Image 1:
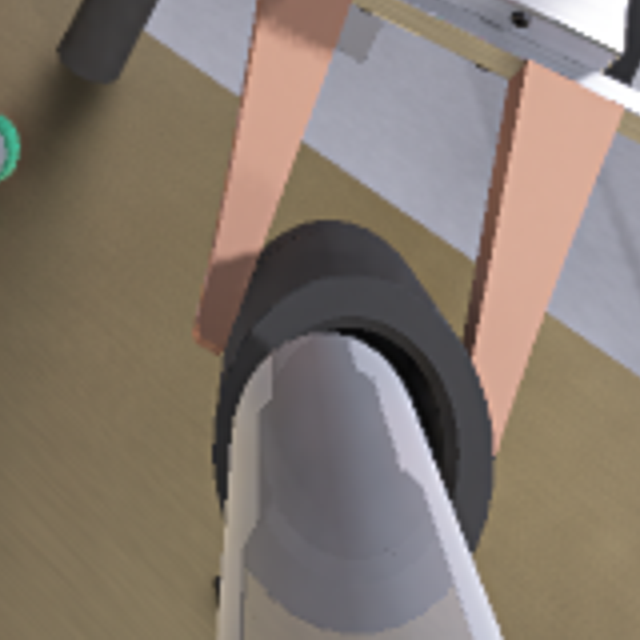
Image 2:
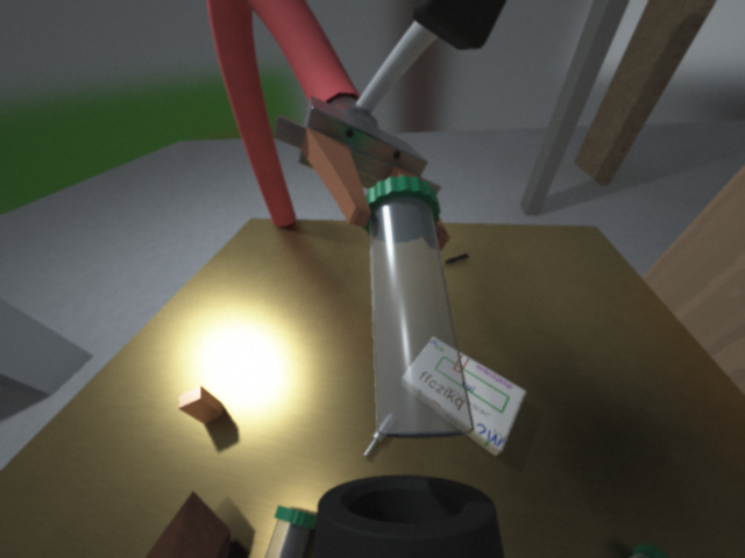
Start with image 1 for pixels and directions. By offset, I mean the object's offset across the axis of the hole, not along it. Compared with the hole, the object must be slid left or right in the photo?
Right
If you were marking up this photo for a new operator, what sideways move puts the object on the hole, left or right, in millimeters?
Right, 4.3 mm
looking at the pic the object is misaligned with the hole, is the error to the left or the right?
to the left
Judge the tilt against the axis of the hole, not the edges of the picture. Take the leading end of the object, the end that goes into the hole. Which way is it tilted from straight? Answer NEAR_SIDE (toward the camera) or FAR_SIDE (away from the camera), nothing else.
NEAR_SIDE
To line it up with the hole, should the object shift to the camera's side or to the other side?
the other side
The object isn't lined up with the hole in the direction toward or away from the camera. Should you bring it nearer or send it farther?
Farther
